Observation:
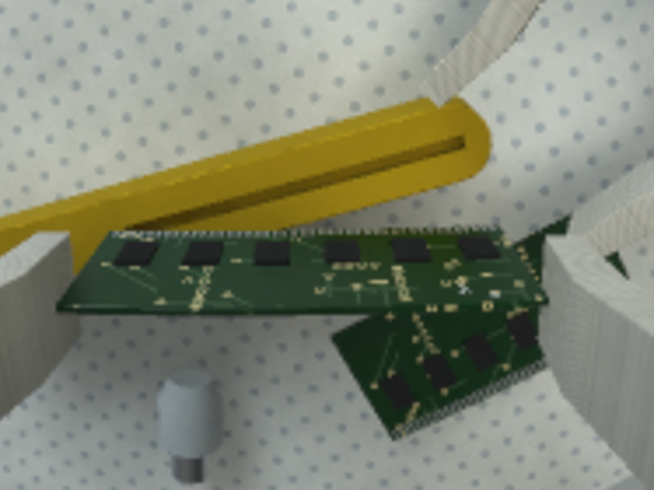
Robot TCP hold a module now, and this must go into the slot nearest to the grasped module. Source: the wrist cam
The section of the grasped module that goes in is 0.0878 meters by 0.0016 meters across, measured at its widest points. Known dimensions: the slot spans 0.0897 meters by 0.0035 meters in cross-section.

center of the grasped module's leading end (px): (303, 232)
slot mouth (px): (288, 189)
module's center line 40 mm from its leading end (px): (301, 308)
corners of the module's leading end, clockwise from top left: (119, 230), (489, 225), (489, 231), (119, 237)
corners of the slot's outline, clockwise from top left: (124, 226), (461, 135), (464, 148), (129, 239)
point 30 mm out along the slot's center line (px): (271, 220)
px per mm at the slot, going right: 4.0
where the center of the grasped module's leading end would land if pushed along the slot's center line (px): (312, 209)
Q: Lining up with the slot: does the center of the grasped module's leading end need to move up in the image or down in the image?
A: up
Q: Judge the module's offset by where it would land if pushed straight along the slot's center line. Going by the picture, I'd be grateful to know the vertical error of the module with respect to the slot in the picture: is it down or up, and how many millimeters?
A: Down, 5.0 mm
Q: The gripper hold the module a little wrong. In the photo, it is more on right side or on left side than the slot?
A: Right side
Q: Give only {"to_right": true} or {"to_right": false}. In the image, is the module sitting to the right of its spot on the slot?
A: {"to_right": true}
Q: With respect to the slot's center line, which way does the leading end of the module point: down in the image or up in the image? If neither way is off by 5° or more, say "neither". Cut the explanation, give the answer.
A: neither
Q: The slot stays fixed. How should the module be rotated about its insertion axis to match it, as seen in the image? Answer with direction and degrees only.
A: counterclockwise 16 degrees
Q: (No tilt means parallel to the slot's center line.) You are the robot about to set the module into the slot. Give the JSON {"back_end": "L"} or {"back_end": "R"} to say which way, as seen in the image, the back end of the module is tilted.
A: {"back_end": "R"}
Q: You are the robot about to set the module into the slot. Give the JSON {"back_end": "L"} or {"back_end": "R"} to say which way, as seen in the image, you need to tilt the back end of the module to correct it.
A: {"back_end": "L"}
